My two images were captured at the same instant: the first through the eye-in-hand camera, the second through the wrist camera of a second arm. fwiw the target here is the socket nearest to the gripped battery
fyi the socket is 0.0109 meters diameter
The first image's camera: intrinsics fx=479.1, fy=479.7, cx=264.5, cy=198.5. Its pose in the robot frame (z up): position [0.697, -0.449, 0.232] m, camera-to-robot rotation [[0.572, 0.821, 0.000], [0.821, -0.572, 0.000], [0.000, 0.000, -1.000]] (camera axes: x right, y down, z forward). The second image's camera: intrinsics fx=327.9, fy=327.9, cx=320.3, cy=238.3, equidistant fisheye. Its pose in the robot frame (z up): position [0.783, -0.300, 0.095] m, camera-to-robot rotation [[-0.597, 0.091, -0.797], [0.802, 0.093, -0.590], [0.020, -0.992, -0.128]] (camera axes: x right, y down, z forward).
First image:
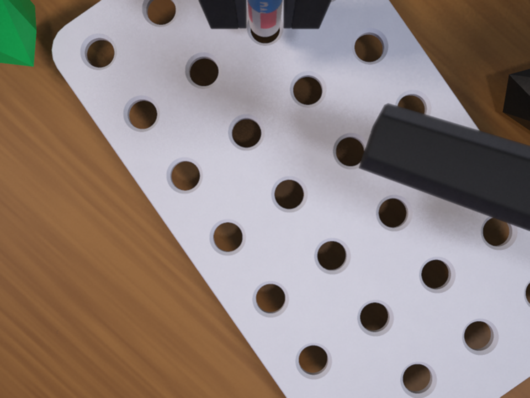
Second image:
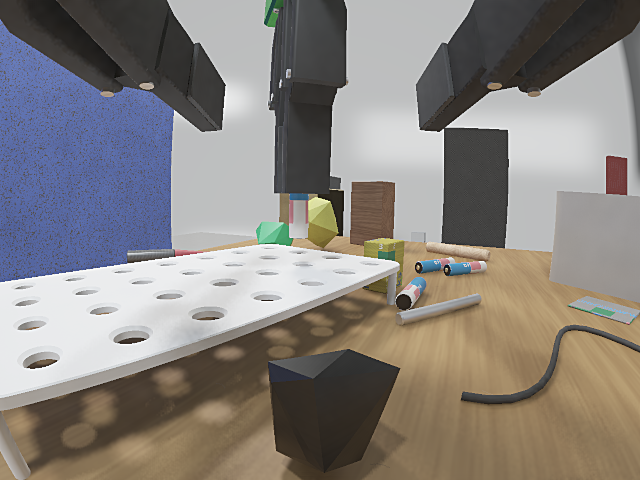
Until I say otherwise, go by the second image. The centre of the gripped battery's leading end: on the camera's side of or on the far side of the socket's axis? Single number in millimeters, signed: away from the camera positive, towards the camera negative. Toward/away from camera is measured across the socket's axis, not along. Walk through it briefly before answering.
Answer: The second image: tip at (298, 237), socket at (303, 263)
The first image: tip at (265, 21), socket at (265, 27)
Let g be the gap along the axis, d the offset away from the second image's camera, and s the offset to the right in the second image
s ≈ -3.2 mm
In the second image it looks 14.3 mm out along the axis: 0.98 g + 0.2 d = 14.3
In the first image it looks -0.1 mm across the axis (right is positive): -0.97 d + 0.26 s = -0.1
Solving: g = 14.7 mm, d = -0.8 mm
Answer: -0.8

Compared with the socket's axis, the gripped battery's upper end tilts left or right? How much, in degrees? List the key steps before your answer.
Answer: Tip at (298, 237)
20 mm back along its center line: (299, 200)
If it were straight, that would be at (299, 200)
The difference has a component of 0.0 px left
At about 1.85 px/mm, that's 0.0 / 1.85 = 0.0 mm
Its upper end leans asin(0.0 / 20) = 0° that way
Answer: 0 degrees
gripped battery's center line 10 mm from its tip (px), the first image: (265, 9)
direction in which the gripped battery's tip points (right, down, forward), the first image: [0.00, 0.00, 1.00]
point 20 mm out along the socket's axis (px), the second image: (304, 228)
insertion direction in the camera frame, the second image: [-0.02, 0.99, 0.13]
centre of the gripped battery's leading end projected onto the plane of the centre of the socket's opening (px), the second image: (298, 264)
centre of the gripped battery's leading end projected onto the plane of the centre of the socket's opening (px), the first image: (265, 36)

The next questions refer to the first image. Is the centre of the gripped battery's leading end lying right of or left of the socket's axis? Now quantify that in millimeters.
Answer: 0.1 mm left

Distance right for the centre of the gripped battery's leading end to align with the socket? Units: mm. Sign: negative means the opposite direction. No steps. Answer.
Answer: 0.1
